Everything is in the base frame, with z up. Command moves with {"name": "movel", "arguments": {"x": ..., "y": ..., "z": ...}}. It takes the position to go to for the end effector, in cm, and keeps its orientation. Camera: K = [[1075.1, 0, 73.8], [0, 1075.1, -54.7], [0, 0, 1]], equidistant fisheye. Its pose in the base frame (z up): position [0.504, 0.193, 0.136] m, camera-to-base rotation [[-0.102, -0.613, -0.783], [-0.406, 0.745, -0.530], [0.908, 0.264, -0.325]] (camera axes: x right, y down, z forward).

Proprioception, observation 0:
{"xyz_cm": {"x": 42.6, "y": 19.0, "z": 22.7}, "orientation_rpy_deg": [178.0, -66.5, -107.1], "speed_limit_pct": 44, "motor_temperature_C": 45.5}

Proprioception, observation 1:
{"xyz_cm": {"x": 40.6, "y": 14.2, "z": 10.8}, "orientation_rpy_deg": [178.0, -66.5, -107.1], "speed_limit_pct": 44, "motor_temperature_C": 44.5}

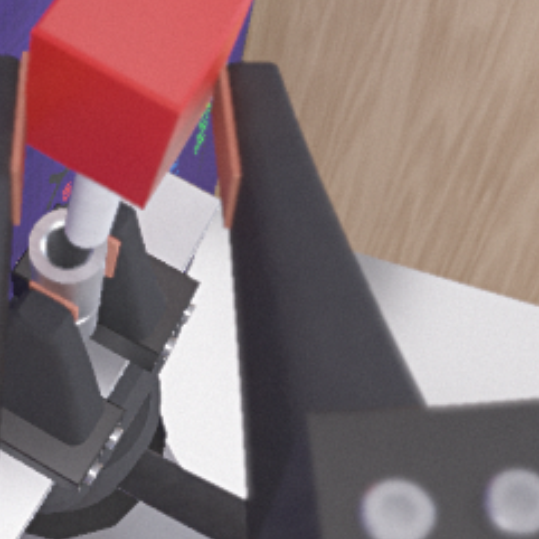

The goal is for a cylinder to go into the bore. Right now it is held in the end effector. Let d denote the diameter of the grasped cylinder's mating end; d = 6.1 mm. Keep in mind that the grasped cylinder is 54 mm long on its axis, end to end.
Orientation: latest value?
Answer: [178.0, -66.5, -107.1]
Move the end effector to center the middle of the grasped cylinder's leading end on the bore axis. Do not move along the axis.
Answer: {"name": "movel", "arguments": {"x": 40.6, "y": 14.5, "z": 10.6}}
